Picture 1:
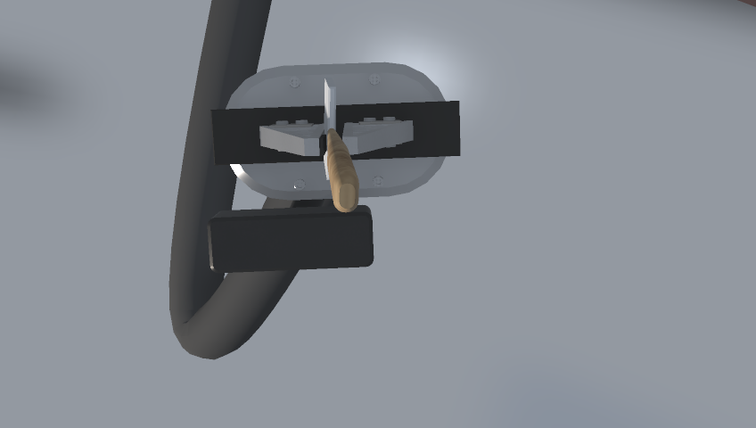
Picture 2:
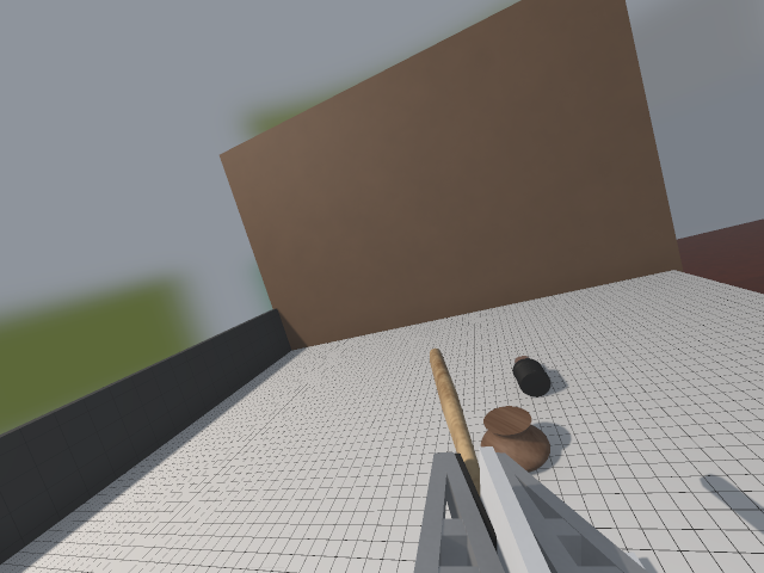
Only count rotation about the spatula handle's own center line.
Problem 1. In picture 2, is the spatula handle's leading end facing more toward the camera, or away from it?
away
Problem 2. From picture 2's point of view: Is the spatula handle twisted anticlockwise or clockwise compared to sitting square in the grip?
anticlockwise
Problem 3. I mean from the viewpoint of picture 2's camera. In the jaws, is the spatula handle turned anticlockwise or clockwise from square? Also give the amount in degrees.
anticlockwise, 4°
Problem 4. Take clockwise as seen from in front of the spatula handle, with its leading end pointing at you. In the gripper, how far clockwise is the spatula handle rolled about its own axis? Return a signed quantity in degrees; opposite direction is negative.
4
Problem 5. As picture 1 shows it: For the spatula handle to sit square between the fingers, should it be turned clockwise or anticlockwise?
anticlockwise
